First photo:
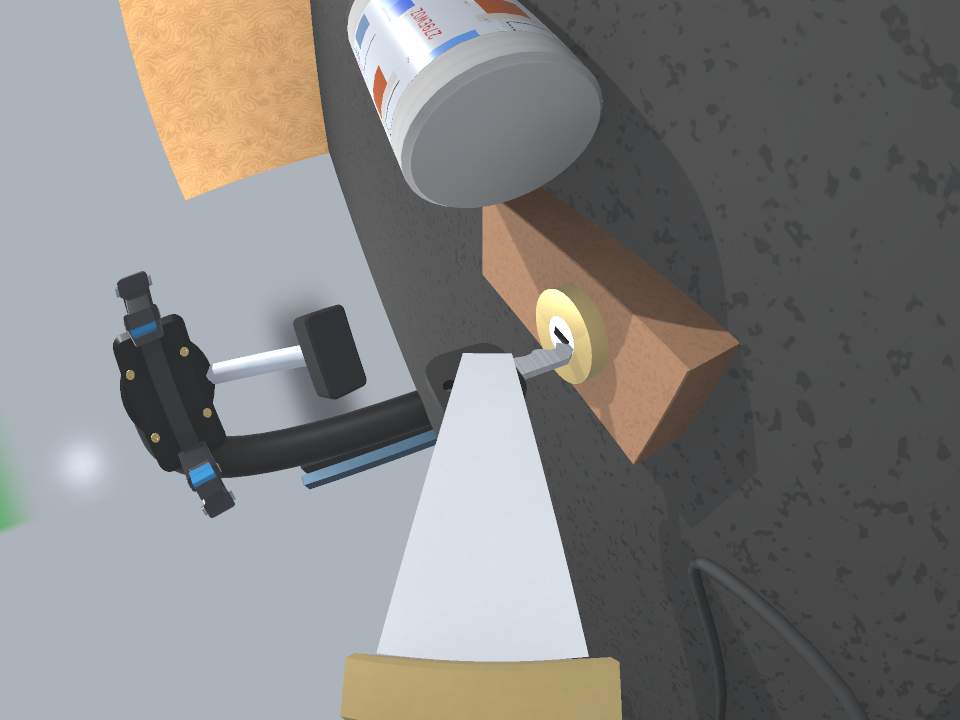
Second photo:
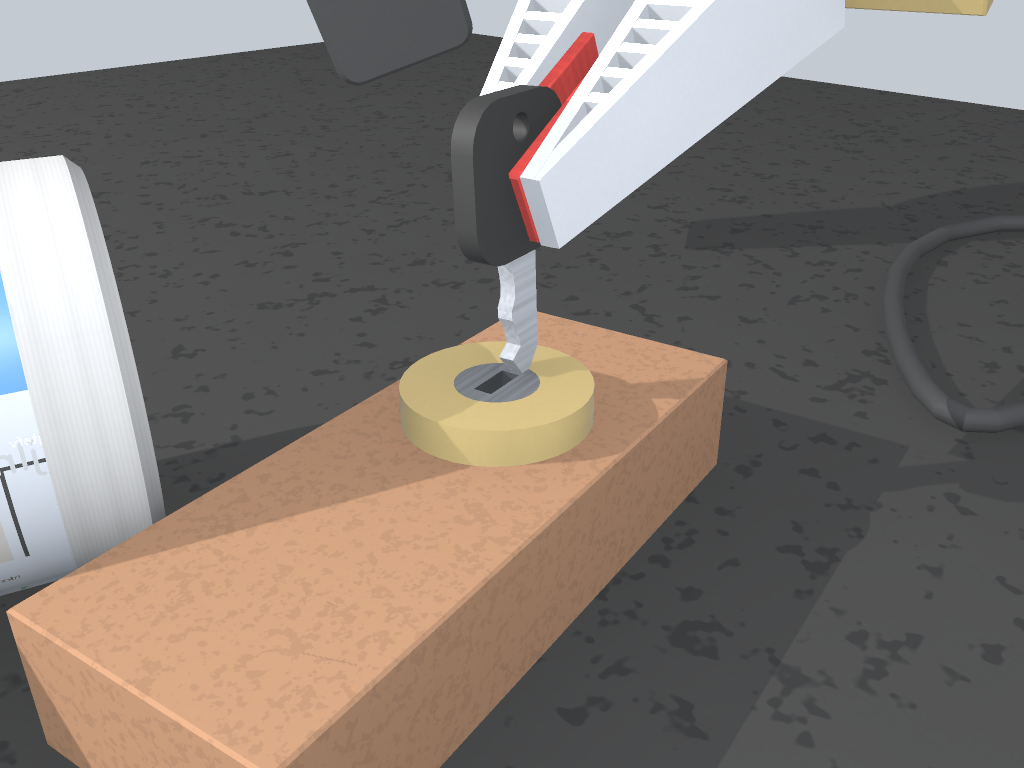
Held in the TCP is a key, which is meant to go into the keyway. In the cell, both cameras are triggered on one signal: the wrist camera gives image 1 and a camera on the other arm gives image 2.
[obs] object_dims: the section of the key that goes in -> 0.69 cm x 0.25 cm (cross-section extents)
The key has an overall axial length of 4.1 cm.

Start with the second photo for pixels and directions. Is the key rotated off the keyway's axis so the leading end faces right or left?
Right
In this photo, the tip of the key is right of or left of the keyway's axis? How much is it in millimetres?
Right, 3 mm
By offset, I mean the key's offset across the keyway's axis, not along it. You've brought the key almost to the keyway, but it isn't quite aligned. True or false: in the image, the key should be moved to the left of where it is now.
True
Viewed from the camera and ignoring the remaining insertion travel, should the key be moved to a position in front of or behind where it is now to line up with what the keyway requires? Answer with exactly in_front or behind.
in_front
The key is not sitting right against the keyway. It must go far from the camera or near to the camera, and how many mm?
Near to the camera, by 4 mm.
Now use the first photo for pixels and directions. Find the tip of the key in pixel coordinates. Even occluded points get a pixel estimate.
[570, 350]
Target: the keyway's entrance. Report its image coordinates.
[561, 337]
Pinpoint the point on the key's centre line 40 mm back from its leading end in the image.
[438, 394]
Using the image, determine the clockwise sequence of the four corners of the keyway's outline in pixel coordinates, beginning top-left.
[555, 325], [569, 341], [567, 349], [553, 333]
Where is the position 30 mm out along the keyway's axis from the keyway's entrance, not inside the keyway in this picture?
[467, 369]
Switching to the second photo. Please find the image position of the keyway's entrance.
[496, 382]
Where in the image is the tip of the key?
[519, 368]
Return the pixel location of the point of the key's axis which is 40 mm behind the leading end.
[509, 101]
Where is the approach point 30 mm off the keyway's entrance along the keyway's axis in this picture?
[493, 185]
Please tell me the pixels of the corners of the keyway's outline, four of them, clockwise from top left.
[473, 389], [502, 370], [519, 375], [490, 394]
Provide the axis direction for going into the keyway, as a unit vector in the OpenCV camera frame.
[0.01, 0.89, 0.46]
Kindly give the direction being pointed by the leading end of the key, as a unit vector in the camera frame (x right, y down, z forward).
[0.04, 0.90, 0.44]
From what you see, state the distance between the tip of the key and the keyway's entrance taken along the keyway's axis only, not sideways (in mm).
0 mm
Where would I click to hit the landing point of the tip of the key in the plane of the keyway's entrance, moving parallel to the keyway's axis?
[519, 369]
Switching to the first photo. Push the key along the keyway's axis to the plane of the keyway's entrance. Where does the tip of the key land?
[571, 349]
